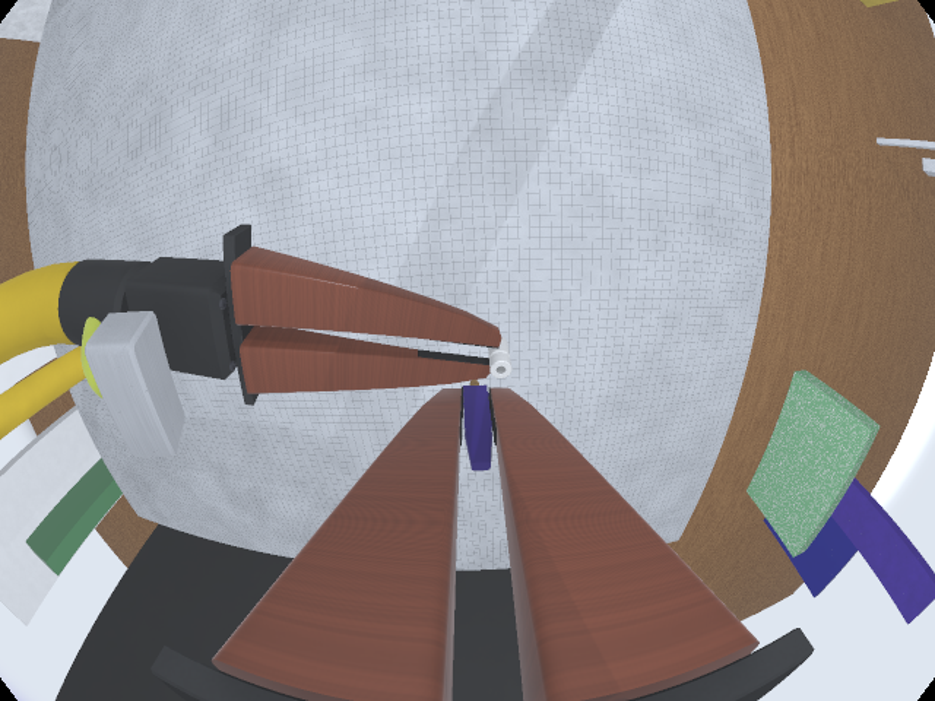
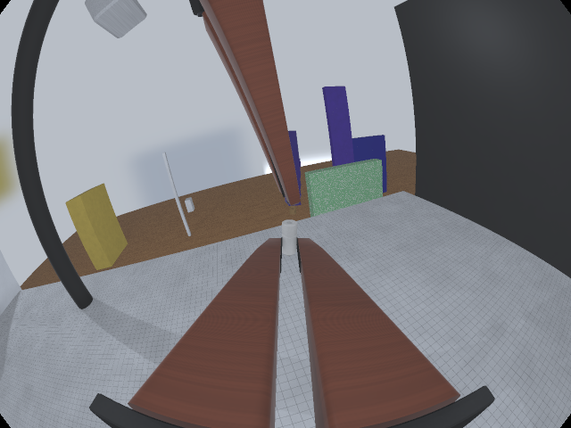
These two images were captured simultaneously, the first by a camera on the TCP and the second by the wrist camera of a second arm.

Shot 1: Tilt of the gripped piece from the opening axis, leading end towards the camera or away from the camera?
Away
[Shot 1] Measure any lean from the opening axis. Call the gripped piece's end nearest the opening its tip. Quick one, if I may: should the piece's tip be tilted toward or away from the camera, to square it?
Toward
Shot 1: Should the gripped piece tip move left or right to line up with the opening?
Right
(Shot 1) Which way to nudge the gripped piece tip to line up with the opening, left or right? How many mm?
Right, 12.6 mm
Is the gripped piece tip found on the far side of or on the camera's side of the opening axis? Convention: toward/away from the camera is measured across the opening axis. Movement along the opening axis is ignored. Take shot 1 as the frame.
Camera's side
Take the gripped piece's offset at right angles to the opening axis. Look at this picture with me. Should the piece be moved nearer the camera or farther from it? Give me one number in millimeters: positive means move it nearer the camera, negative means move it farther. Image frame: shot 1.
-2.9 mm
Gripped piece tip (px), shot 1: [474, 382]
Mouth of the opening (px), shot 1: [501, 370]
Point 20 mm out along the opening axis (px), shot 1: [504, 398]
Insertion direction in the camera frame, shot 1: [0.00, -0.56, 0.83]
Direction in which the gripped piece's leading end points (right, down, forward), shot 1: [-0.03, -0.52, 0.85]
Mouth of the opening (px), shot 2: [289, 222]
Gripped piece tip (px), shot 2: [292, 213]
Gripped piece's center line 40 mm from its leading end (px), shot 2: [291, 144]
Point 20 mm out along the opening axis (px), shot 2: [290, 193]
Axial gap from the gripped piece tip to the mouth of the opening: 11.3 mm
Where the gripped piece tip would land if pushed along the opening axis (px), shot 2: [292, 230]
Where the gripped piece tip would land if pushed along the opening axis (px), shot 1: [473, 367]
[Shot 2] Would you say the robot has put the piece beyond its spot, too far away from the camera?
No
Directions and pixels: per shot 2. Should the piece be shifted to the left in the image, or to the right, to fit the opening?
It should be shifted to the left.
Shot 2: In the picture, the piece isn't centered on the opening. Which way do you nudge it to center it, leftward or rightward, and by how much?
Leftward, 1.7 mm
